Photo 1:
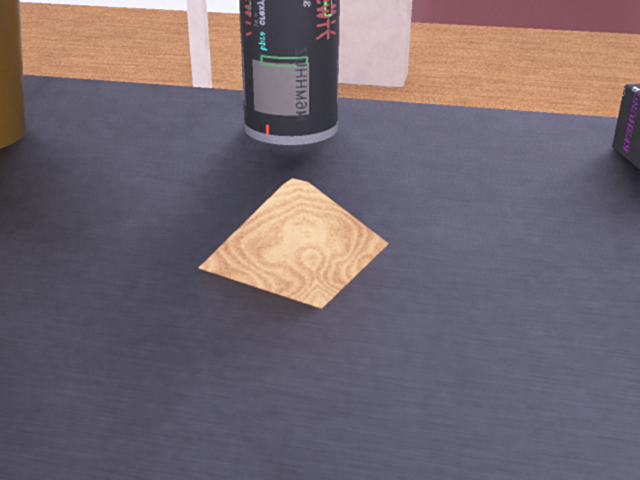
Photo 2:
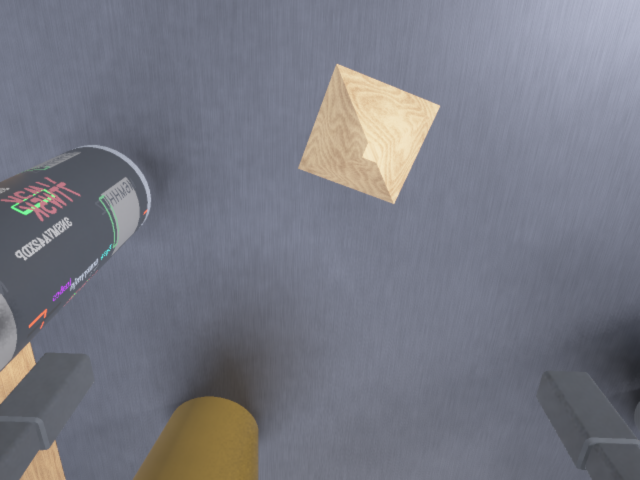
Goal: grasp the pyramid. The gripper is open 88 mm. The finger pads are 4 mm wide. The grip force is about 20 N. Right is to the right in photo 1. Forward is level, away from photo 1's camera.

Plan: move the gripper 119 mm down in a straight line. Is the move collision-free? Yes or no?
Yes
